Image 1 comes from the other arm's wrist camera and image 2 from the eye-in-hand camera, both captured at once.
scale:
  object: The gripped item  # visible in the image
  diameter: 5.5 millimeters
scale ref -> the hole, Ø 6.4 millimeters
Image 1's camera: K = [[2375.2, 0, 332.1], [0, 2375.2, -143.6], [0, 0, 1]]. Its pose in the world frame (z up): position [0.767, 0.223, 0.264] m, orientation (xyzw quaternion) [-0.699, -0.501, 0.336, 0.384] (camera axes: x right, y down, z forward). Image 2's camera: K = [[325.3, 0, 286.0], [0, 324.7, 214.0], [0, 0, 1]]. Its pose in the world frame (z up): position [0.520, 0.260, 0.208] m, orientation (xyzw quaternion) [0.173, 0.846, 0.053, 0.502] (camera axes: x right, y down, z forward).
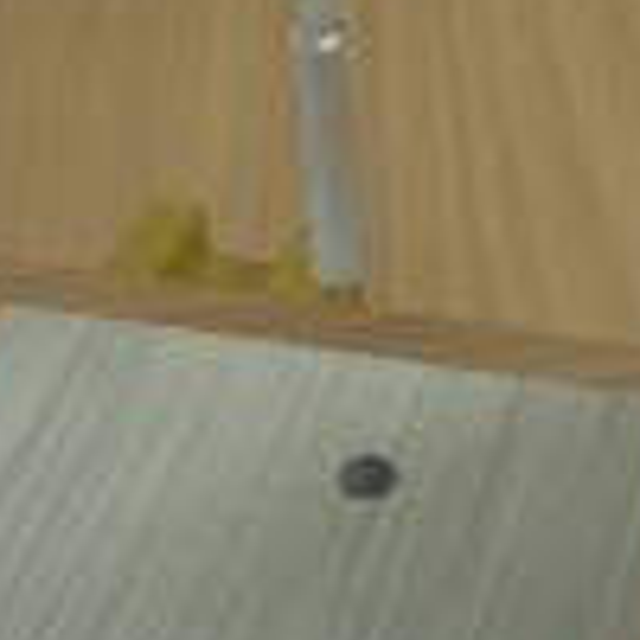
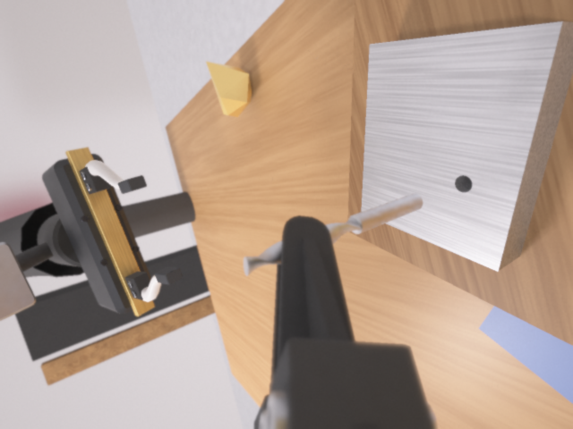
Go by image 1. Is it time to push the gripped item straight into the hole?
Yes. It's lined up and straight, so guide it straight in.
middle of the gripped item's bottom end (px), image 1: x=342, y=271
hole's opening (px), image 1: x=367, y=477
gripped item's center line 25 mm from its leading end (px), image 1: x=319, y=52
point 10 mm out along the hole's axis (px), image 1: x=359, y=401
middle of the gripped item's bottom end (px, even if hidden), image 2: x=416, y=201
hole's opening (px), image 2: x=463, y=184
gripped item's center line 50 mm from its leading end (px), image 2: x=287, y=250
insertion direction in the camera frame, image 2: [0.83, -0.26, 0.49]
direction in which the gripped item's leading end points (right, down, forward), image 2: [0.83, -0.26, 0.49]
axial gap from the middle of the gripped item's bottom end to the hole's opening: 26.4 mm
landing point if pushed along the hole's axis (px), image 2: x=462, y=183
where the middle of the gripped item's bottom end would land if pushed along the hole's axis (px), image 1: x=364, y=479
